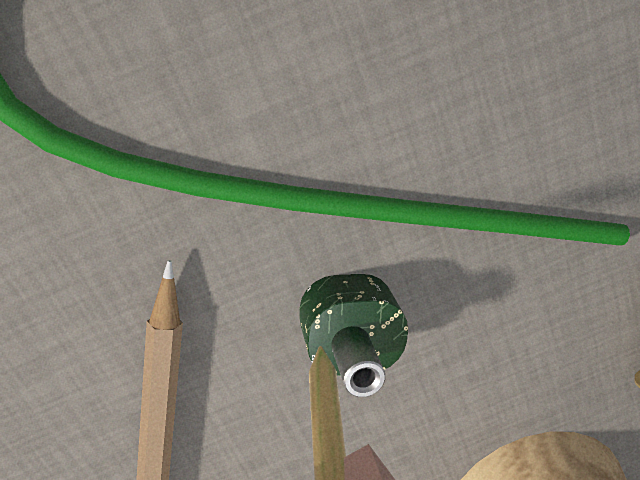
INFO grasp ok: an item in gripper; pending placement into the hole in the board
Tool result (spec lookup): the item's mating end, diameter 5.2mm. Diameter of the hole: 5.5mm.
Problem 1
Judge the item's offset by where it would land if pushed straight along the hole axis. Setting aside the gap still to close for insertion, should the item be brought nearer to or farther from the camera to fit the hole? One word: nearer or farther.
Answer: farther
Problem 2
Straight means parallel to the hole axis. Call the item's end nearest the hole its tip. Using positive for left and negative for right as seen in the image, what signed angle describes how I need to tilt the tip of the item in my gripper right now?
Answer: 8°
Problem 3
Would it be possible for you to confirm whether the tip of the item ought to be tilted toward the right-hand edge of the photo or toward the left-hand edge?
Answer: It ought to be tilted toward the left-hand edge.
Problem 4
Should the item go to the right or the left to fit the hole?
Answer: It should go to the right.
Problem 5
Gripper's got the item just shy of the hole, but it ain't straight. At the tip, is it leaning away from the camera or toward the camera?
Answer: Toward
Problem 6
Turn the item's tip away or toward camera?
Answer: away
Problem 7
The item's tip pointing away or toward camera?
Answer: toward
